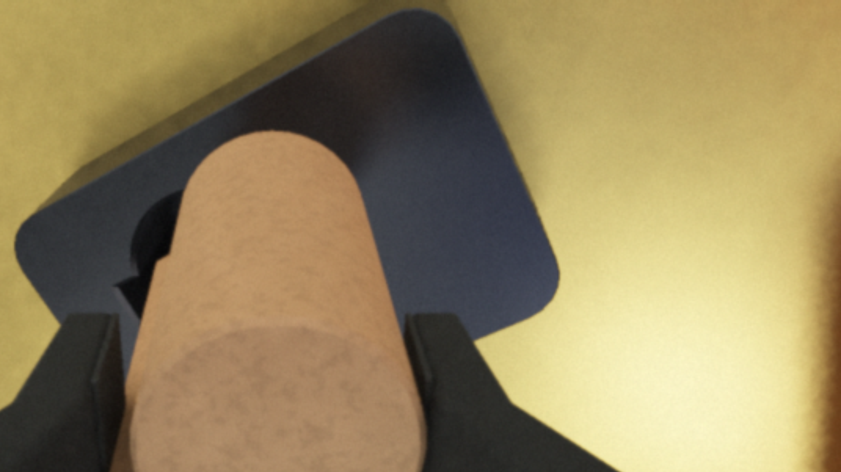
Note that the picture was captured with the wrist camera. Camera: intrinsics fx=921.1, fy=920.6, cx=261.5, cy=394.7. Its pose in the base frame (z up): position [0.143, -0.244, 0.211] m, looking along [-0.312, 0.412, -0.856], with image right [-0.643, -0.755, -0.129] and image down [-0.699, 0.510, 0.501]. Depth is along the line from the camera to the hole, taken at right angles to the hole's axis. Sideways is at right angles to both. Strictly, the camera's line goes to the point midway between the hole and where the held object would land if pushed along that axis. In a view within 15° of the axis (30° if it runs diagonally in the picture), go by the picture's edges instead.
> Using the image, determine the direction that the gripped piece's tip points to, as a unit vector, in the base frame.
[0.09, 0.10, -0.99]

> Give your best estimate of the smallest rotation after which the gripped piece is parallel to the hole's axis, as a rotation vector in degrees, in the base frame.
[-5, 5, 0]

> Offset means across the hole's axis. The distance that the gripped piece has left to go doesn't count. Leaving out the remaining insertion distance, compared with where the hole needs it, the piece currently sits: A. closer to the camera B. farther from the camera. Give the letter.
A

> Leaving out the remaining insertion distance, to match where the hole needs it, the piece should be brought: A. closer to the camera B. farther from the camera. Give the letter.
B

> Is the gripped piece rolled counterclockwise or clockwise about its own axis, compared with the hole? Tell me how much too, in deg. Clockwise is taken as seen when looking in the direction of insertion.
Counterclockwise, 0.6 deg

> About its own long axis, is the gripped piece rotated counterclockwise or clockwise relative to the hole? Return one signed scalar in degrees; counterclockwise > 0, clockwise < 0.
0.6

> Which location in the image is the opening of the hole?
[208, 265]

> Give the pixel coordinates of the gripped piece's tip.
[271, 222]

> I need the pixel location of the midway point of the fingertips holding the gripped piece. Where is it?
[262, 371]

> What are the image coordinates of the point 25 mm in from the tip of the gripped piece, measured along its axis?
[273, 282]

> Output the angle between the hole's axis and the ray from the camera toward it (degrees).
24.7 deg

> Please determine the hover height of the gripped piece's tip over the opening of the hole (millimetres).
29 mm

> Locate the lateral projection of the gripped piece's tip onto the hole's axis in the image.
[179, 327]

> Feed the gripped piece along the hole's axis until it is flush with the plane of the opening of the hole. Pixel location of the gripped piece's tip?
[289, 171]

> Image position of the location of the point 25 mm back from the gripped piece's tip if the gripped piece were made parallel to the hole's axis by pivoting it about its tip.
[251, 281]
